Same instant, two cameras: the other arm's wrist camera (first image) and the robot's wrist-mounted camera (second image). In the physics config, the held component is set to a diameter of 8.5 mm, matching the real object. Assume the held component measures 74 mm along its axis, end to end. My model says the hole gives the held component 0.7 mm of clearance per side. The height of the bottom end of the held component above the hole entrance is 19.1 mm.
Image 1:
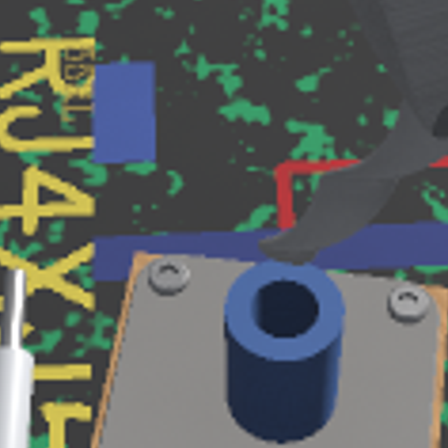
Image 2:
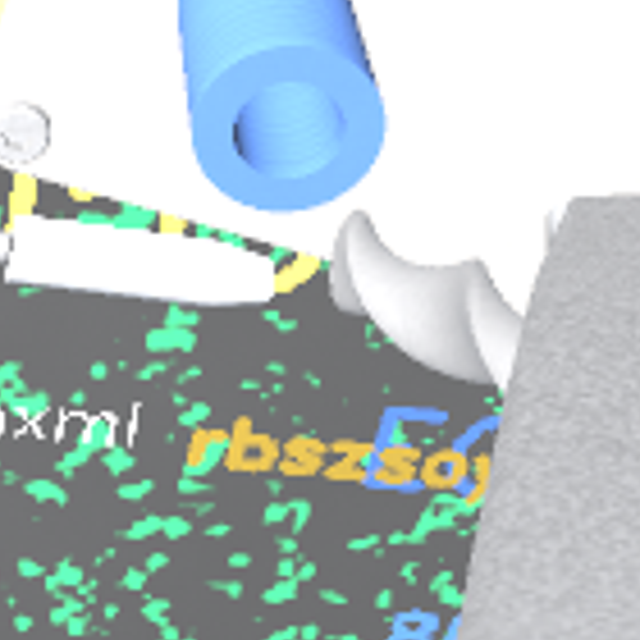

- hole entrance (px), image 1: (284, 308)
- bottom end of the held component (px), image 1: (286, 251)
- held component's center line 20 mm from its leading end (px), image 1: (358, 186)
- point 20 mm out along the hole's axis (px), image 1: (287, 227)
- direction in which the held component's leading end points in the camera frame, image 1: [-0.45, 0.44, 0.78]
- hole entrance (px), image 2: (289, 131)
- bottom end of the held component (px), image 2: (352, 260)
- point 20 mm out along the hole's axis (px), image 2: (316, 258)
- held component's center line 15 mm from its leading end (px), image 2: (429, 300)
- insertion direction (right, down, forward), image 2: [-0.14, -0.67, 0.73]
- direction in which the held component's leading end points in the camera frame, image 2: [-0.38, -0.31, 0.87]
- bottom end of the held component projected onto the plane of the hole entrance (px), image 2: (323, 139)
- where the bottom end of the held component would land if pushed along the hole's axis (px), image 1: (283, 327)
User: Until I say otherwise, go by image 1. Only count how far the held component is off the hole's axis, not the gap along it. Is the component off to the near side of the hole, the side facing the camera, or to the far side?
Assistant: near
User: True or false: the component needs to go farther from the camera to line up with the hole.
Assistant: True
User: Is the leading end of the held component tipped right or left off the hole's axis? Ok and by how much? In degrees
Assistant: 25 degrees left
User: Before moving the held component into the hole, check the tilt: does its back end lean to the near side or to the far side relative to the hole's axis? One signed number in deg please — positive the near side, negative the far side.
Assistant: +8
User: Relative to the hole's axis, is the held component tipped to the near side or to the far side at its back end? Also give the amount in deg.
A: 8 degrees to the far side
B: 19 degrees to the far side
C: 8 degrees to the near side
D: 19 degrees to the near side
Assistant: C
